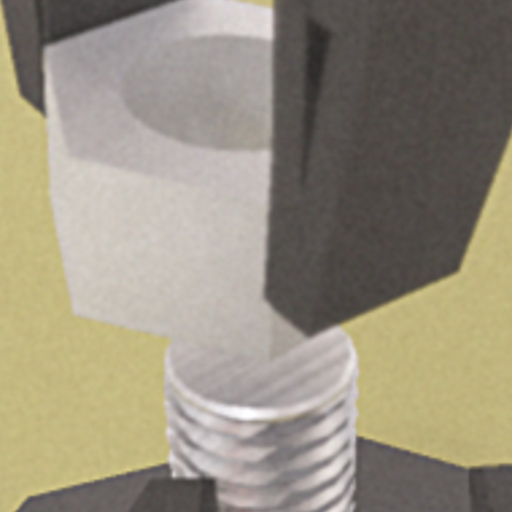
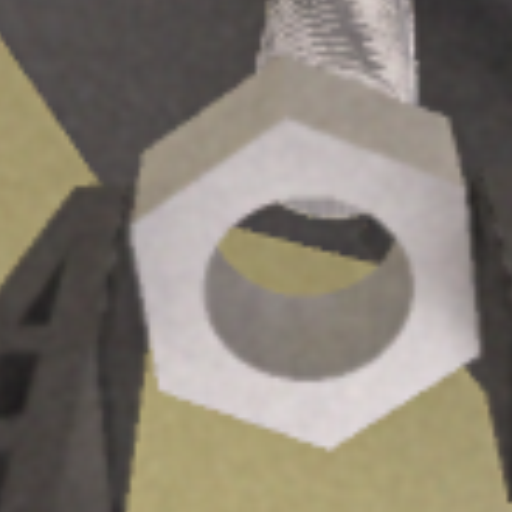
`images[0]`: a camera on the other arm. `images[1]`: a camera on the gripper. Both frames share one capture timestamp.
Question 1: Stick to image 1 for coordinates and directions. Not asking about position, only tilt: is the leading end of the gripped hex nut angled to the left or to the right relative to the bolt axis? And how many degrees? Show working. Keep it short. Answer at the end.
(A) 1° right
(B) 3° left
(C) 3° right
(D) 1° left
Leading end at (229, 244)
10 mm back along its center line: (233, 133)
If it were straight, that would be at (225, 131)
The difference has a component of 8.5 px to the right
At about 13.67 px/mm, that's 8.5 / 13.67 = 0.6 mm
Its rear end leans asin(0.6 / 10) = 3° that way, so its leading end points to the left
Answer: B
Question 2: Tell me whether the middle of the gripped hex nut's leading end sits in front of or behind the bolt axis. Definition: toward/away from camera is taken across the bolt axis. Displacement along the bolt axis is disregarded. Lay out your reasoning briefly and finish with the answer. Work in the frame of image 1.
Image 1: leading end at (229, 244), bolt at (260, 353)
Image 2: leading end at (305, 212), bolt at (332, 147)
Let g be the gap along the axis, d the offset away from image 1's camera, and s the offset to the right in image 1
s ≈ -2.2 mm
In image 1 it looks 8.4 mm out along the axis: 0.79 g + 0.61 d + 0.01 s = 8.4
In image 2 it looks -2.0 mm across the axis (right is positive): -0.86 d + 0.52 s = -2.0
Solving: g = 9.9 mm, d = 1.0 mm
Answer: behind
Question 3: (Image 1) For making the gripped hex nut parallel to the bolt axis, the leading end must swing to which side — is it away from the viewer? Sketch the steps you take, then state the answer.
If it were straight, the gripped hex nut would be seen about 56° from end-on
It's seen about 54° from end-on
Its rear end leans 56 - 54 = 2° toward the viewer, so its leading end points away from the viewer
Answer: no
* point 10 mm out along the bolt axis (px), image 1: (257, 249)
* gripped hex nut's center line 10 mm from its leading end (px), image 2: (307, 269)
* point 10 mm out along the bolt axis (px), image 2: (329, 200)
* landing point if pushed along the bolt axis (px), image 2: (309, 159)
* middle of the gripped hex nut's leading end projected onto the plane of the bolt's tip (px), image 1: (233, 346)
